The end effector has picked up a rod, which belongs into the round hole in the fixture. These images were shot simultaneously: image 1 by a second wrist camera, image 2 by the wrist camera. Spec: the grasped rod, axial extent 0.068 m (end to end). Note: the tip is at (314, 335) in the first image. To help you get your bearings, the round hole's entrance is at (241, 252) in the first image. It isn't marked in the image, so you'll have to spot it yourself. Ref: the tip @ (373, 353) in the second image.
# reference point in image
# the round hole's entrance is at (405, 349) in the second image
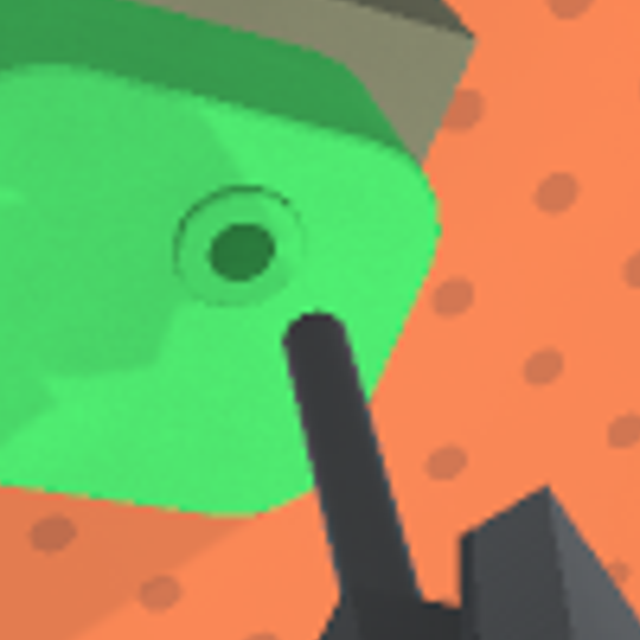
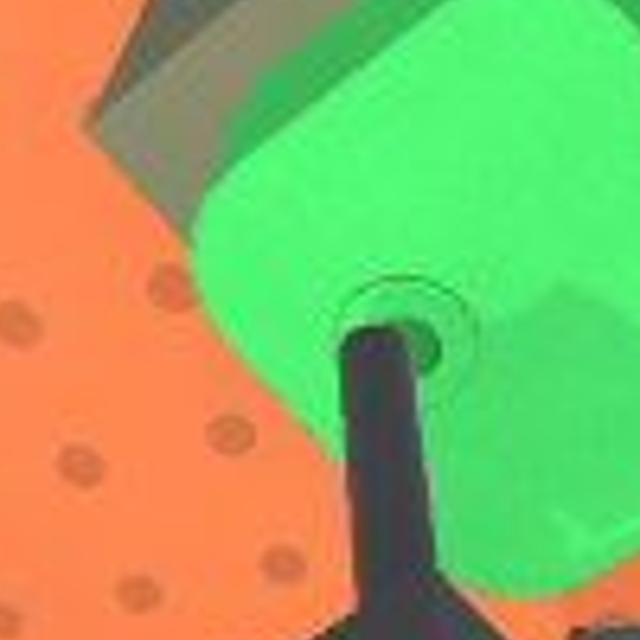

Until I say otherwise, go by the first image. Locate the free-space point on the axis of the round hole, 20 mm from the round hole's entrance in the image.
(295, 366)

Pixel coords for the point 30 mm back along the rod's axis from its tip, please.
(370, 555)

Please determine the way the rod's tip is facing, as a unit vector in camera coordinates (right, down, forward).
[-0.18, -0.54, 0.82]

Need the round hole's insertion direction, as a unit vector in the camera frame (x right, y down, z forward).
[-0.30, -0.49, 0.82]

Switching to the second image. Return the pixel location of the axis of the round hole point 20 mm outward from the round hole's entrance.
(390, 469)

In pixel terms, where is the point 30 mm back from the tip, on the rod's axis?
(396, 571)

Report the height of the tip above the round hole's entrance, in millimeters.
10.6 mm

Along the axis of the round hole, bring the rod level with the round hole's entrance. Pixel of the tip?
(382, 294)

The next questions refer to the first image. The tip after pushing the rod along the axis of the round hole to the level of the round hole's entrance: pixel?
(285, 277)

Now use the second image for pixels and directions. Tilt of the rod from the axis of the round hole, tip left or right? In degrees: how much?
Left, 7°

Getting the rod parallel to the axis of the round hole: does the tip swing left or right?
Right

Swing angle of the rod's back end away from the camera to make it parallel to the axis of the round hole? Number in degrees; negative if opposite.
-1

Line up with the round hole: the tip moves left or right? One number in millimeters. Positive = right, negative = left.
2.6

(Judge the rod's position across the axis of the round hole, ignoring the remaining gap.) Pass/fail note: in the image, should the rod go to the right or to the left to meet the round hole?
To the right

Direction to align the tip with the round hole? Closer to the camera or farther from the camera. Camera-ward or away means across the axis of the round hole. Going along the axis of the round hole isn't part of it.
Farther

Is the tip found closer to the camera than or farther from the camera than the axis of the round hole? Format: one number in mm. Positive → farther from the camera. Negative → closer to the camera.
-4.9
